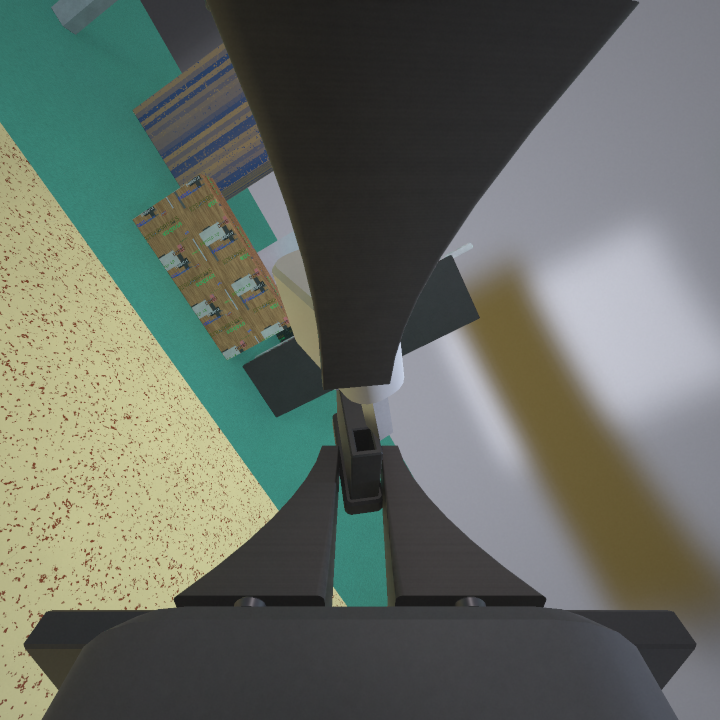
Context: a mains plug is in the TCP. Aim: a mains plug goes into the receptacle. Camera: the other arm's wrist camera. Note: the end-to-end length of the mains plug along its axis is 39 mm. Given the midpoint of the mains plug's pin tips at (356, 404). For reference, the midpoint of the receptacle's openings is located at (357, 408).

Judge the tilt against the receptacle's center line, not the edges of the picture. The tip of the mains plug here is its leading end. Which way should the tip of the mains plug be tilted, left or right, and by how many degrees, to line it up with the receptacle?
Left, 10 degrees
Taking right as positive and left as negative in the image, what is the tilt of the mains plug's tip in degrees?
10°
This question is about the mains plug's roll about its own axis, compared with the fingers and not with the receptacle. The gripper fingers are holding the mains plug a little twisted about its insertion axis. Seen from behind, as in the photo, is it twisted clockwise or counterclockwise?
Counterclockwise
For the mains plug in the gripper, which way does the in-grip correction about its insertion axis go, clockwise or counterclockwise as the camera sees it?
clockwise
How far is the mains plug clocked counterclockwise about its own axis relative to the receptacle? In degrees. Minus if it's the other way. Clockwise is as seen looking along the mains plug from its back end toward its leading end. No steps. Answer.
+23
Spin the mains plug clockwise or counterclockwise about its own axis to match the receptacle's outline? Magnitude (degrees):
clockwise, 23 degrees
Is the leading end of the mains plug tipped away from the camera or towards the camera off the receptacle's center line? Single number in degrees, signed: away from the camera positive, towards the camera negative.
+4
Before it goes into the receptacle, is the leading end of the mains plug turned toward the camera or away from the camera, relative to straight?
away
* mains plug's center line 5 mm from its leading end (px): (353, 392)
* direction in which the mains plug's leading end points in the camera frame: [0.15, 0.74, 0.66]
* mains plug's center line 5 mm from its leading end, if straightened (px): (357, 391)
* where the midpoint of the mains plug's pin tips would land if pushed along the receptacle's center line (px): (356, 408)
